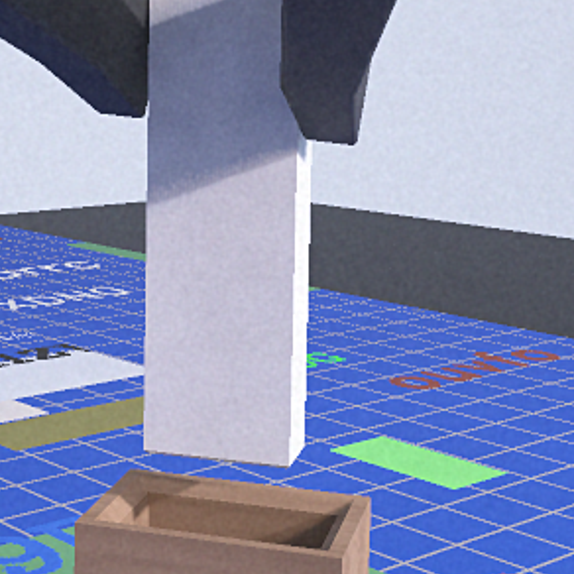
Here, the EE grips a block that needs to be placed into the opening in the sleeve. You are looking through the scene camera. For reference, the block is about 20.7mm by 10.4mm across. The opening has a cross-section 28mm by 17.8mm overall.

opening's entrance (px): (227, 509)
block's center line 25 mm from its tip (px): (227, 276)
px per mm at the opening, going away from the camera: 2.4
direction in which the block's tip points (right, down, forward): [-0.01, 0.99, 0.10]
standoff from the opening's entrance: 0.0074 m
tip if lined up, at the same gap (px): (228, 457)
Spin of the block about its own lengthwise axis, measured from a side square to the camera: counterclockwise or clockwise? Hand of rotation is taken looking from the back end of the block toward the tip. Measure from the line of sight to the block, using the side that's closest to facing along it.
clockwise
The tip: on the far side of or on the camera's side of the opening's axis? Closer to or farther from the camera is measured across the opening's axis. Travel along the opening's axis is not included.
far side
